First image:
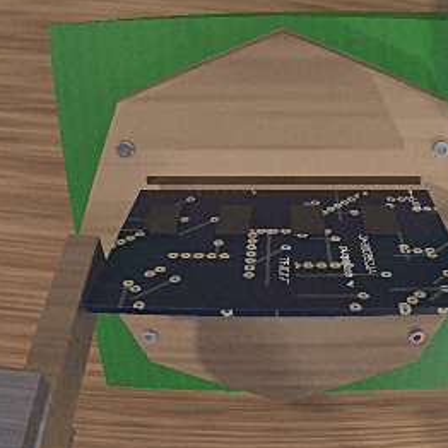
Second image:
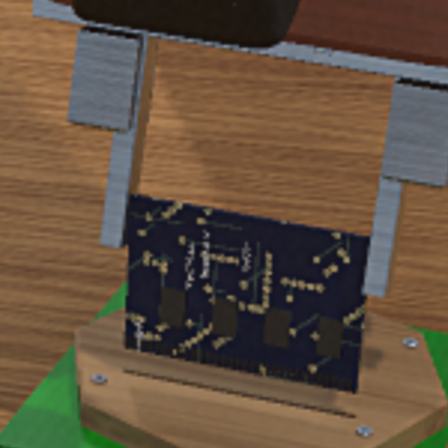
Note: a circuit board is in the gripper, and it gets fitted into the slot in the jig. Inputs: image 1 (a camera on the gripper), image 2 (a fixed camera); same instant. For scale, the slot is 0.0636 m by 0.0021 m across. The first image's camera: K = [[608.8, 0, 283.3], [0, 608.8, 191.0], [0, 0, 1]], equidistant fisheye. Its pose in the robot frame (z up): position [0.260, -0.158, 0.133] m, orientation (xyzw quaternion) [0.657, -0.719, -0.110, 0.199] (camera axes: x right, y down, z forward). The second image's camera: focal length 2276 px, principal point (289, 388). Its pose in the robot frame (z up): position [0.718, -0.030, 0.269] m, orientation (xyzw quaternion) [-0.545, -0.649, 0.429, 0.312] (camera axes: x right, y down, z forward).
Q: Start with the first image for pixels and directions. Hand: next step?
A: It's lined up and straight, so slide it straight in.
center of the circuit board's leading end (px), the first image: (283, 192)
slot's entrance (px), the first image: (283, 180)
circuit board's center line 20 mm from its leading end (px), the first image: (283, 237)
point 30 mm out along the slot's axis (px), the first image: (283, 246)
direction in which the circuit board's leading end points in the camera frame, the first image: [0.00, -0.42, 0.91]
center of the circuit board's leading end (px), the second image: (239, 370)
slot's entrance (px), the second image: (238, 393)
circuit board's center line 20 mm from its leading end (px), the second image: (244, 301)
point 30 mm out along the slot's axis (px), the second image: (245, 290)
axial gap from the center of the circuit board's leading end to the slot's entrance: 7.0 mm
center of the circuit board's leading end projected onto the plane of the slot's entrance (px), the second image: (237, 393)
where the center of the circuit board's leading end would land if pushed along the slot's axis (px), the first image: (283, 179)
